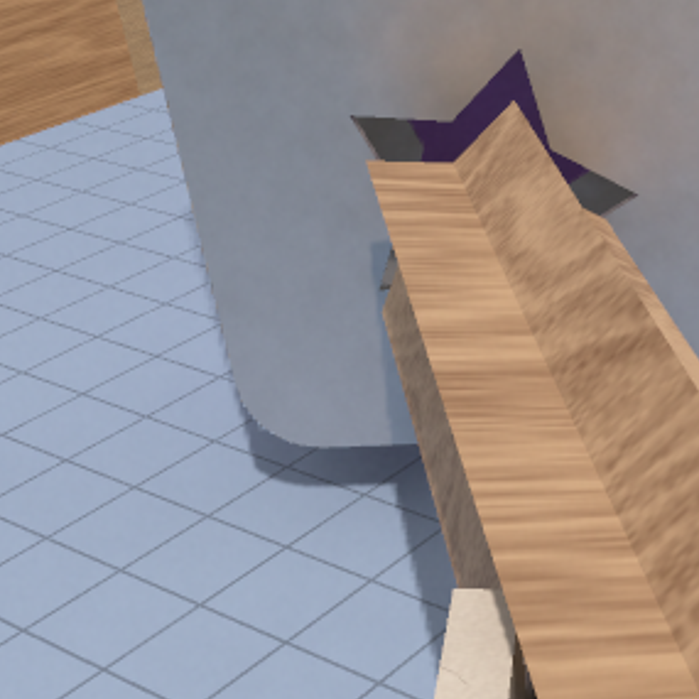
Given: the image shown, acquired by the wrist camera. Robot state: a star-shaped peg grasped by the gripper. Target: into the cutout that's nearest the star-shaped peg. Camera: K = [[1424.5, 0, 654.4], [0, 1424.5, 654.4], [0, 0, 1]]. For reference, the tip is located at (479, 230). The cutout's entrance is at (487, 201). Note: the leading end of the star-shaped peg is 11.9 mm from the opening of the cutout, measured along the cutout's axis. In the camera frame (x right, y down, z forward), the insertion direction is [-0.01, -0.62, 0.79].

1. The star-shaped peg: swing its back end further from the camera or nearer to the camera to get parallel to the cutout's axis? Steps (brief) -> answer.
Tip at (479, 230)
50 mm back along its center line: (535, 352)
If it were straight, that would be at (449, 361)
The difference has a component of 25.7 px nearer to the camera
At about 6.22 px/mm, that's 25.7 / 6.22 = 4.1 mm
Its back end leans asin(4.1 / 50) = 5° that way, so its tip points further from the camera
So: further

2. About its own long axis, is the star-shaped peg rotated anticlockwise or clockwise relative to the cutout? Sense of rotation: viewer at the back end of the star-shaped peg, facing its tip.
clockwise

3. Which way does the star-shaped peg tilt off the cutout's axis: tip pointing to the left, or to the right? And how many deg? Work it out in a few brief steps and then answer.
Tip at (479, 230)
50 mm back along its center line: (535, 352)
If it were straight, that would be at (449, 361)
The difference has a component of 81.7 px to the right
At about 6.95 px/mm, that's 81.7 / 6.95 = 11.8 mm
Its back end leans asin(11.8 / 50) = 14° that way, so its tip points to the left
So: 14° left

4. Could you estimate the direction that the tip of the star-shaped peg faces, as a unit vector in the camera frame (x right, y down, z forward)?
[-0.26, -0.59, 0.77]

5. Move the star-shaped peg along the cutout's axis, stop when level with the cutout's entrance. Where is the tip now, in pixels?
(485, 204)
